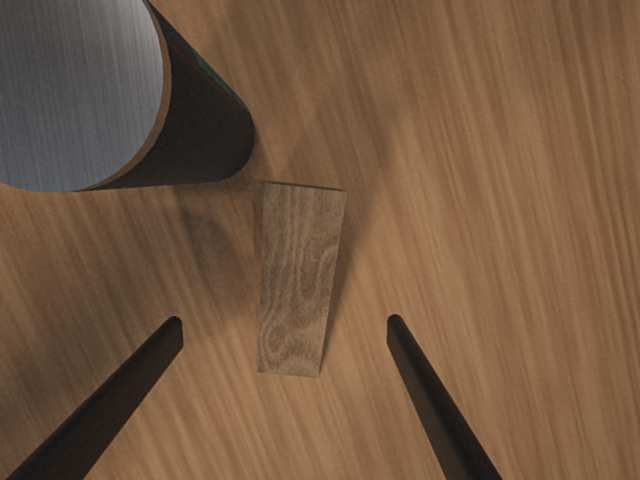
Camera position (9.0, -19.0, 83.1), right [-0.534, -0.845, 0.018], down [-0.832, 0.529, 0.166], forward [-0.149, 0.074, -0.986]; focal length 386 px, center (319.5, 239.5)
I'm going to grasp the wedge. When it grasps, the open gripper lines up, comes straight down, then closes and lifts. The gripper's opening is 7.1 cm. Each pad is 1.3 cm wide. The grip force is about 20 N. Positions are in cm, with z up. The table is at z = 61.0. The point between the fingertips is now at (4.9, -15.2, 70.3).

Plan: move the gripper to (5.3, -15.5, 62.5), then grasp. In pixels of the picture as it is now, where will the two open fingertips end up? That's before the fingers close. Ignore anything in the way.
(230, 268) and (360, 267)

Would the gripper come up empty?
No

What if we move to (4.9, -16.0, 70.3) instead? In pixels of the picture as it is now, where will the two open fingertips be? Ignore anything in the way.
(202, 321) and (405, 319)

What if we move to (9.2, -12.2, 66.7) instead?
(95, 256) and (261, 255)
